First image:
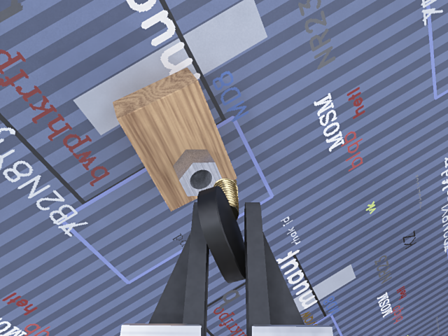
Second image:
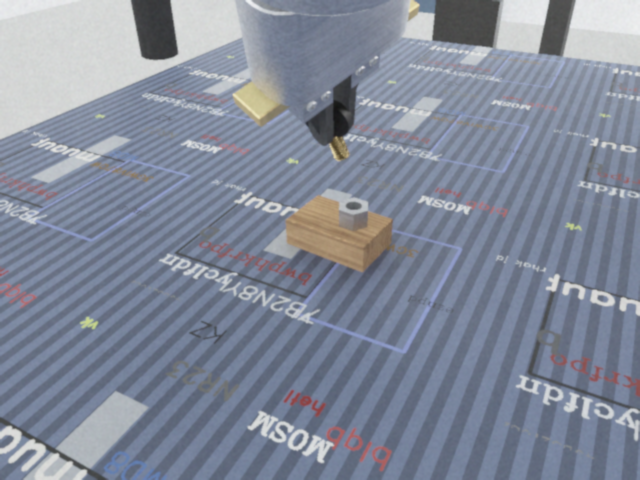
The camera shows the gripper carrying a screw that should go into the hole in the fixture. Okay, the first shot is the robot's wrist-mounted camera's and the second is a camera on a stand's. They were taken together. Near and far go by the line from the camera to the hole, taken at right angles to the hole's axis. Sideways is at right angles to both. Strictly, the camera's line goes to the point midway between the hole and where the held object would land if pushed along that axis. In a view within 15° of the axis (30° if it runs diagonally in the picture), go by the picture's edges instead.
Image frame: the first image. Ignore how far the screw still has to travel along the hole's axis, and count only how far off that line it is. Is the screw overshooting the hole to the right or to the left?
right

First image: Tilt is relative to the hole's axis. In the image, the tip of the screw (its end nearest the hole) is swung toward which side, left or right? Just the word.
right

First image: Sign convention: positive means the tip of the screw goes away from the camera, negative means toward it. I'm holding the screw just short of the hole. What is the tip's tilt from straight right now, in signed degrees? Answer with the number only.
13

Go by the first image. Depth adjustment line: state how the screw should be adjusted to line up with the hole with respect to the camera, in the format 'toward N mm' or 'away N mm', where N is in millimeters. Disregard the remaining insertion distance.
away 10.1 mm

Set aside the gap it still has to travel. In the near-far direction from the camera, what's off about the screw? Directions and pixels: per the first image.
It's too near the camera.
